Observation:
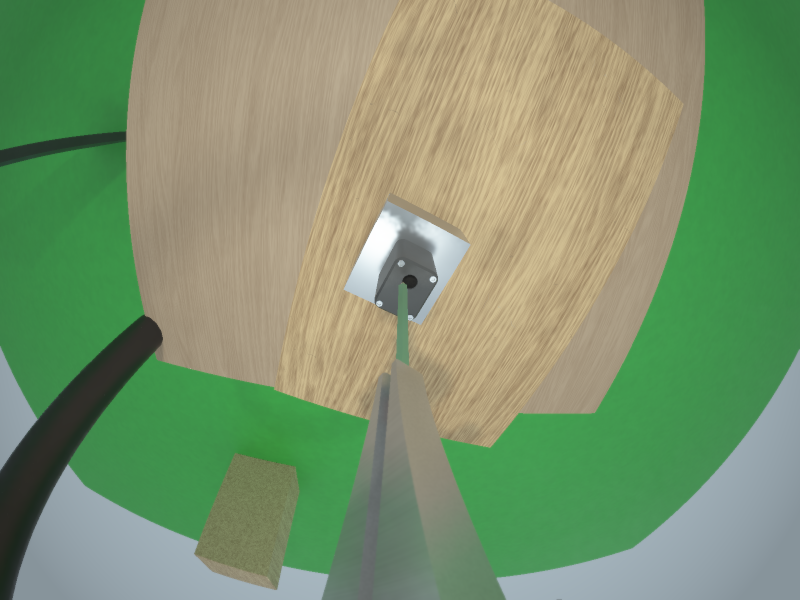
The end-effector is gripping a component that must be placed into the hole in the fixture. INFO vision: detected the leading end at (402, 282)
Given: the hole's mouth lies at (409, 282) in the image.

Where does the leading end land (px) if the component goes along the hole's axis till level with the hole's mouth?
(403, 276)

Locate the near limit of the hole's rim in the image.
(409, 275)

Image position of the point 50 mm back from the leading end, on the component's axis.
(402, 311)

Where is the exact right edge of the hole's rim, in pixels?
(417, 281)

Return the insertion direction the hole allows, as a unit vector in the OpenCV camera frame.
[0.00, -0.44, 0.90]

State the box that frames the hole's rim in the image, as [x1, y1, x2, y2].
[402, 275, 417, 288]

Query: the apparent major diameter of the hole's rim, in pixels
15 px

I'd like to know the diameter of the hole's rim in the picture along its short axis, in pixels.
14 px

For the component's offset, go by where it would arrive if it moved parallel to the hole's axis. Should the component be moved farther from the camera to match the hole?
Yes

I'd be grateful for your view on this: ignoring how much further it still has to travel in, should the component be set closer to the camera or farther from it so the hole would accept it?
farther

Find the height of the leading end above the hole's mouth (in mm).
12.9 mm
